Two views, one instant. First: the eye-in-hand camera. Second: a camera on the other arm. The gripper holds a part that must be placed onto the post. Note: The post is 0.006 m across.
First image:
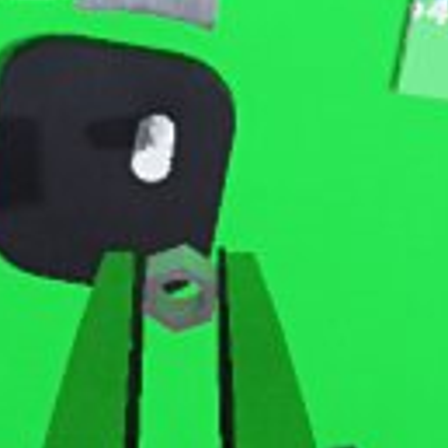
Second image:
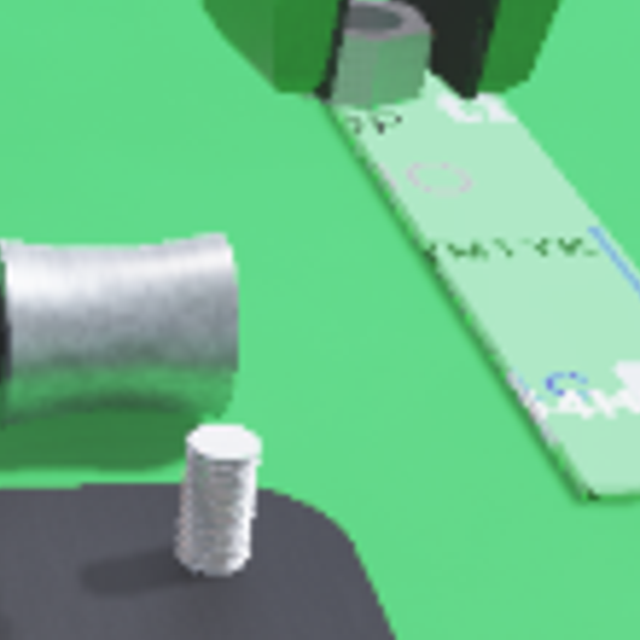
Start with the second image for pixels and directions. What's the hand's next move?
Swing the part's rear end 2.2° toward the viewer, pivoting on its leading end. Move the part 6 mm to the left and 3 mm toward the viewer. Then guide it straight on.
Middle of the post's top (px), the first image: (150,165)
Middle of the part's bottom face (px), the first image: (180,277)
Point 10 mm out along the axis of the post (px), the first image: (143,202)
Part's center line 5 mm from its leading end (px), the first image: (179,299)
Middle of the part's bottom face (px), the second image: (347,87)
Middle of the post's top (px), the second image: (223,440)
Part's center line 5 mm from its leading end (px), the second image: (358,18)
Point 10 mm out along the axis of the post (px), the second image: (236,324)
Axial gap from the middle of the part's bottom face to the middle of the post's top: 28 mm
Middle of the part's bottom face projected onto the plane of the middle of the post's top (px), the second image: (302,430)
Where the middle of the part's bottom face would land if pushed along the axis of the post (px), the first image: (194,165)
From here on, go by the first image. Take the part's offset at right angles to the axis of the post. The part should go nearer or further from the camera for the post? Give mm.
Further, 1 mm.
